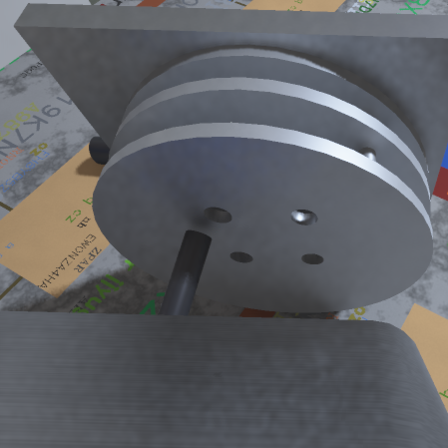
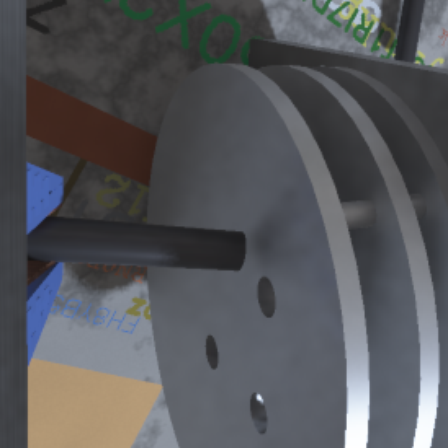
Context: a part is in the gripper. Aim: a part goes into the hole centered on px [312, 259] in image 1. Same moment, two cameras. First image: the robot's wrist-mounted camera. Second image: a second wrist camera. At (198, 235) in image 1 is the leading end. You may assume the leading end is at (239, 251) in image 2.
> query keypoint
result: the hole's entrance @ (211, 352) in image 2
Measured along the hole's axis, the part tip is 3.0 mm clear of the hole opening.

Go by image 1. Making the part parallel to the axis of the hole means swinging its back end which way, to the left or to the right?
Right
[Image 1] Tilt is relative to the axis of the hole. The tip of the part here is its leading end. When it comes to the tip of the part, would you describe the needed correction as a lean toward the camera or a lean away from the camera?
Away
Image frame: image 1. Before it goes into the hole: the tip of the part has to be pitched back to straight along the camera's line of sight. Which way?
Away from the lens
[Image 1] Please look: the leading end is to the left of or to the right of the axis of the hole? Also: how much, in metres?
Left, 0.036 m
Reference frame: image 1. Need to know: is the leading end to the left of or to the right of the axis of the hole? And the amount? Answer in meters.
Left, 0.036 m
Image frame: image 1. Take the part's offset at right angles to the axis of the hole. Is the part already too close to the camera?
Yes
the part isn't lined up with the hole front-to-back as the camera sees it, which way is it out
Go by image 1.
forward, toward the camera
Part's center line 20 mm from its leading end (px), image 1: (178, 299)
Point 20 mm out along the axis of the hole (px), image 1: (308, 313)
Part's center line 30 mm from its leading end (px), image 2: (71, 239)
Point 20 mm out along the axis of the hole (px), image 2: (120, 374)
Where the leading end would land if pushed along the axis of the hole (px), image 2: (254, 248)
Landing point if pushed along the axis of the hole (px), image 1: (200, 227)
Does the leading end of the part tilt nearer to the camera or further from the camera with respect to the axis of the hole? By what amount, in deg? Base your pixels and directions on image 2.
Nearer, 3 deg
